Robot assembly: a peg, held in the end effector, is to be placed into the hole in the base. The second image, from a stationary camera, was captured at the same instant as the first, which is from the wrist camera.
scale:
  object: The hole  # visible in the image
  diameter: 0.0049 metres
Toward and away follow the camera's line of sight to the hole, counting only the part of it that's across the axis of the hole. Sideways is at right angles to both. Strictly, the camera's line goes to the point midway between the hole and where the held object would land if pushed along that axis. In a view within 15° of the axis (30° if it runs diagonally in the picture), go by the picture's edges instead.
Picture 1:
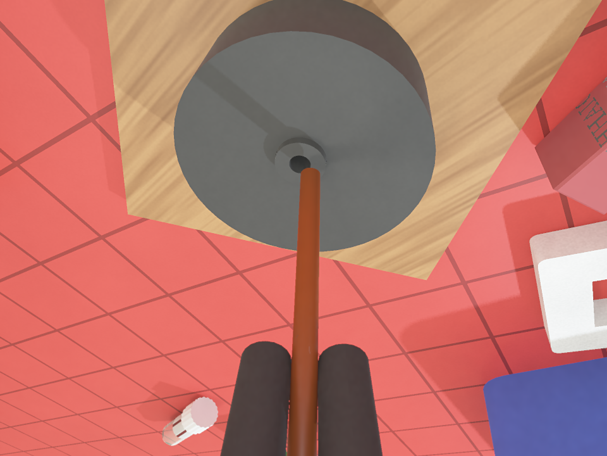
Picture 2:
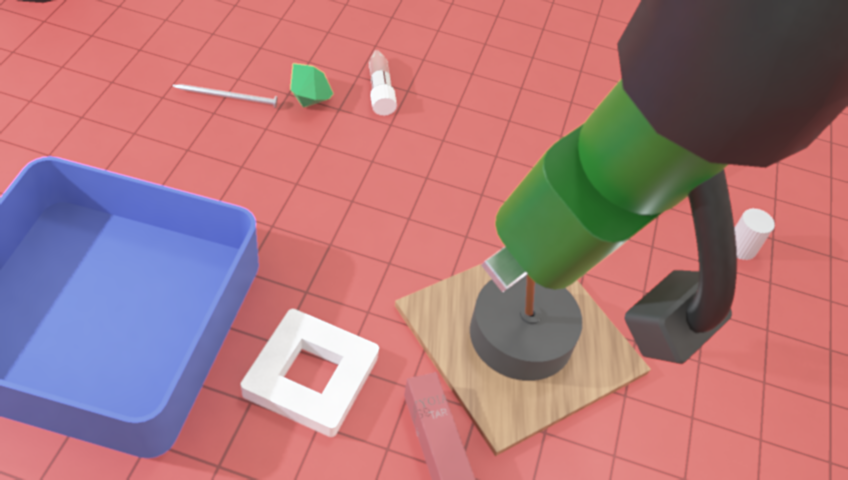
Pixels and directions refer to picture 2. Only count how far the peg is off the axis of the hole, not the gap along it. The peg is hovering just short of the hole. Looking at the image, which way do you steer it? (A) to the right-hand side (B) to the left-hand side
A
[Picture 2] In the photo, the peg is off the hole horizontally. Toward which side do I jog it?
The right side
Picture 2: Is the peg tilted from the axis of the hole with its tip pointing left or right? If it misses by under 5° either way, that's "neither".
Right
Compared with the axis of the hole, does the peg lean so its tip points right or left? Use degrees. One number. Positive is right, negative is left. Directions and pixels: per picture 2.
+10
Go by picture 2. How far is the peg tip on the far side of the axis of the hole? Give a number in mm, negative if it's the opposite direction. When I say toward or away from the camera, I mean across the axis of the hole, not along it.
-2.3
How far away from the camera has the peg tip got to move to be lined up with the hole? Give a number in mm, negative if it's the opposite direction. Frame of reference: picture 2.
+2.3
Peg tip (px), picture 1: [310, 174]
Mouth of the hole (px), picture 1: [300, 164]
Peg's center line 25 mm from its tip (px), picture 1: [307, 274]
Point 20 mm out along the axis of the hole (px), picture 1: [287, 226]
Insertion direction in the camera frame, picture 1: [0.11, -0.69, 0.72]
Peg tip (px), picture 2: [529, 312]
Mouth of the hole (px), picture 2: [531, 313]
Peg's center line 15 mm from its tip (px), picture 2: [530, 294]
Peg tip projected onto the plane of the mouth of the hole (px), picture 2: [527, 315]
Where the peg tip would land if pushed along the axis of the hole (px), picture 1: [311, 165]
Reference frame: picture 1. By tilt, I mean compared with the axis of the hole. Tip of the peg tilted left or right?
Left
